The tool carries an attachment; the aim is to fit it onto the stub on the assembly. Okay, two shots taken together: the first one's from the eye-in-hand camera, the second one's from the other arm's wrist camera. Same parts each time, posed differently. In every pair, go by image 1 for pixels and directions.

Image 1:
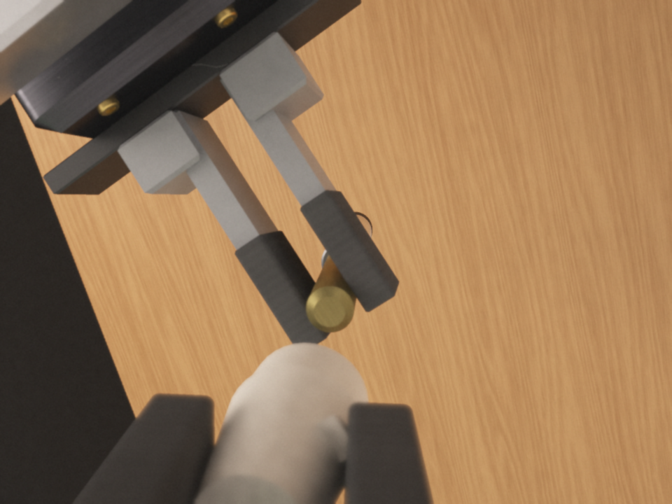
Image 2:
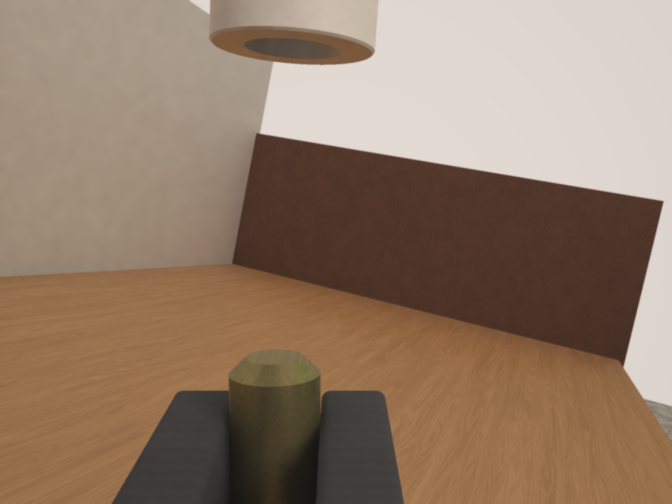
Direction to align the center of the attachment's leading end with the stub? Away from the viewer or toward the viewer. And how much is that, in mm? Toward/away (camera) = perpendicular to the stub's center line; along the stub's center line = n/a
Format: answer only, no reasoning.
3.7 mm toward
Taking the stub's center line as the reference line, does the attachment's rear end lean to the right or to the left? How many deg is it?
4.2° left
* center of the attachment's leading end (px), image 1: [309, 399]

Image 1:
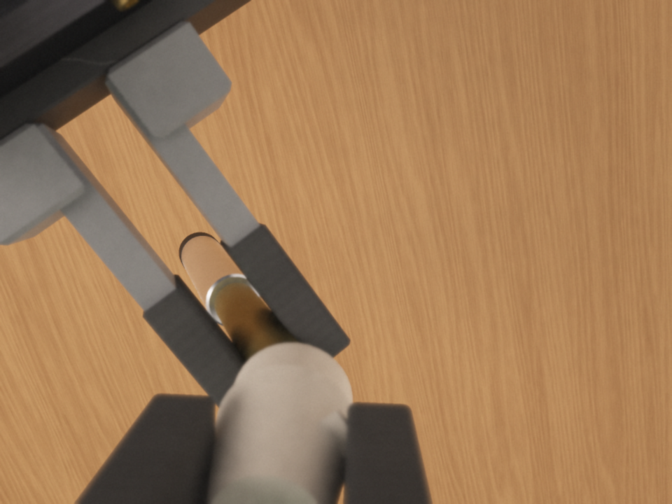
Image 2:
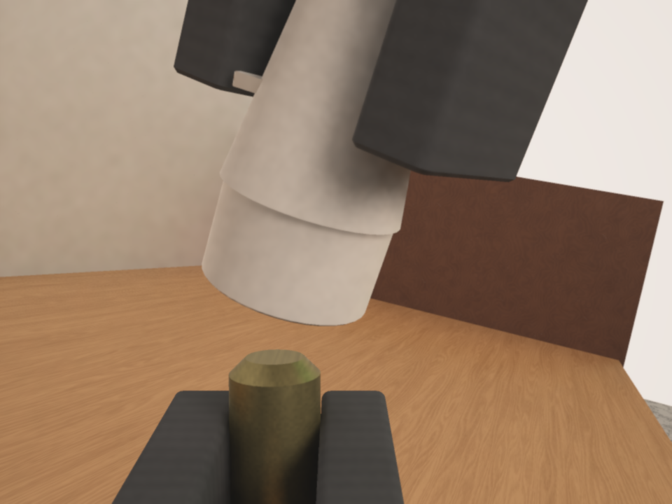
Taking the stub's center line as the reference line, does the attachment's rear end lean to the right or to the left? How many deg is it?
21.4° left
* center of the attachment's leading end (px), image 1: [292, 398]

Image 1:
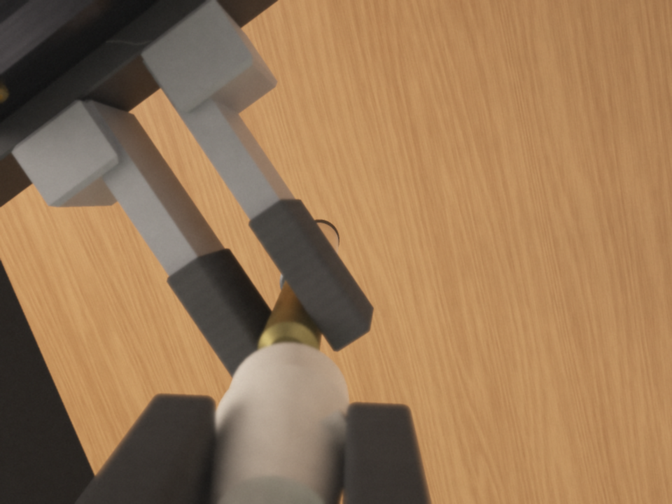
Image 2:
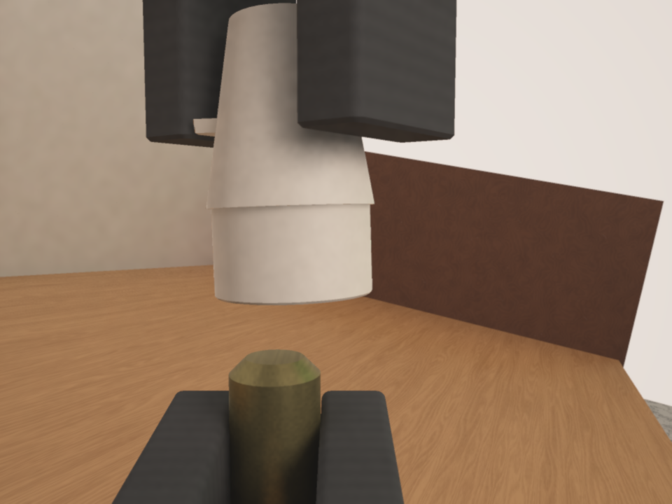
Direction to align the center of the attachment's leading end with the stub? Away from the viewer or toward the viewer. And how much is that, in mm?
4.6 mm toward
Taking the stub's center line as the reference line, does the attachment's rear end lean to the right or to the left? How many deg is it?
2.1° right
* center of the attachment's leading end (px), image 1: [289, 398]

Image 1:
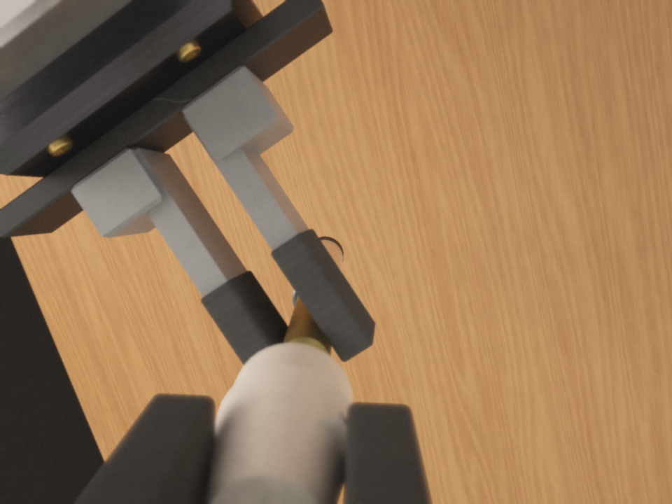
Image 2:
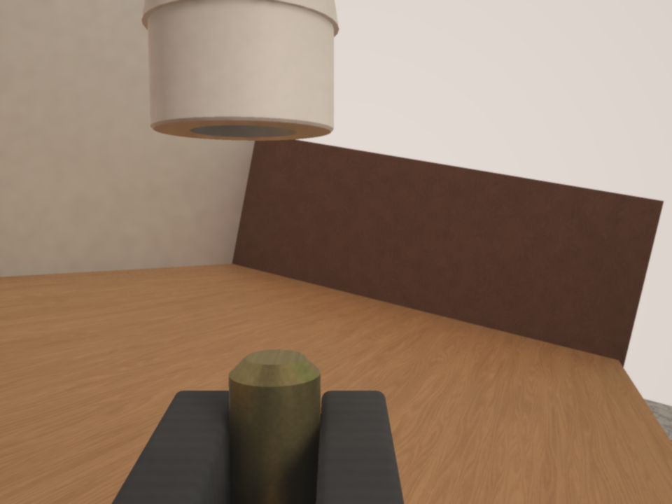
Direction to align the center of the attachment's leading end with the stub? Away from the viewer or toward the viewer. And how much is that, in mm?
4.7 mm away
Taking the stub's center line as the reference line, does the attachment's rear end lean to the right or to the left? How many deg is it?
0.0°
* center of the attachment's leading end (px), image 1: [292, 398]

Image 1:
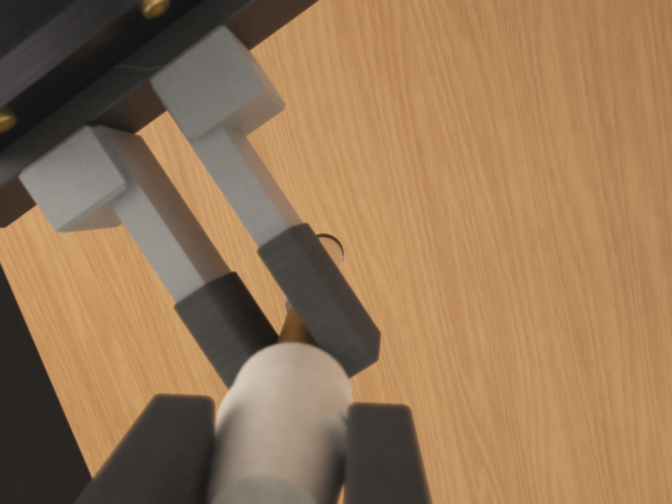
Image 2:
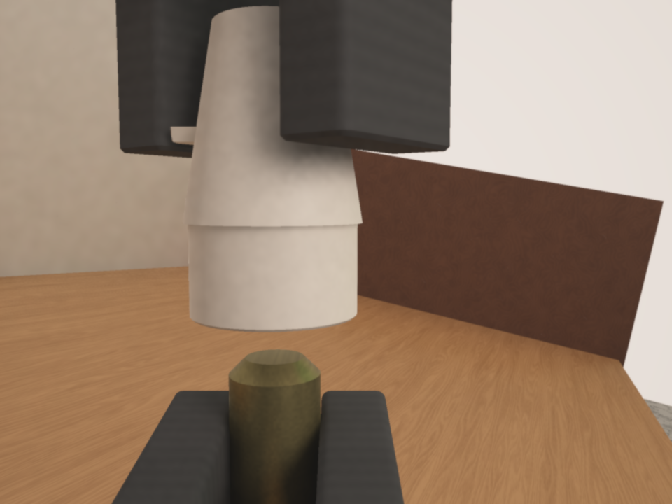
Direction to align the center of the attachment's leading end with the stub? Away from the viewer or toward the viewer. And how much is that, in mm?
0.0 mm
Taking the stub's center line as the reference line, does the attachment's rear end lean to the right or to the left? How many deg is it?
0.0°
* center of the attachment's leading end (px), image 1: [292, 398]

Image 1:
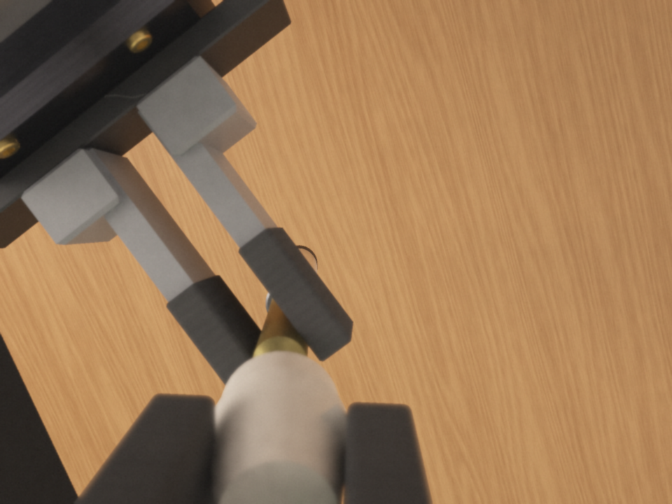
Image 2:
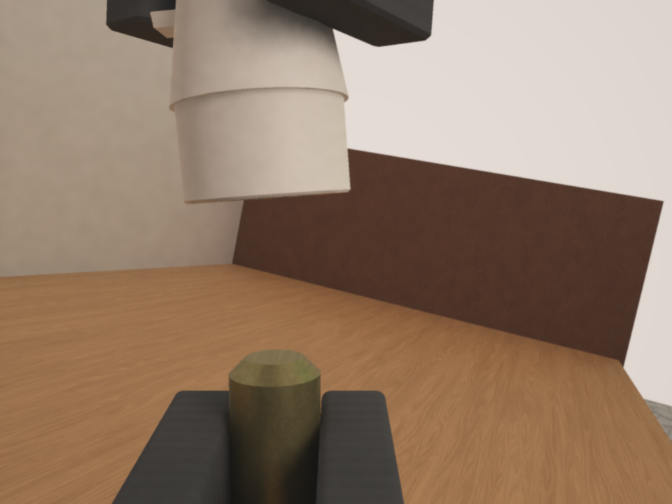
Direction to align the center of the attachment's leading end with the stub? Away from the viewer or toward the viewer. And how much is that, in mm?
0.4 mm toward
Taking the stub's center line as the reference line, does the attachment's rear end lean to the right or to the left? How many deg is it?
2.7° right
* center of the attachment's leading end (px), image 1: [280, 408]
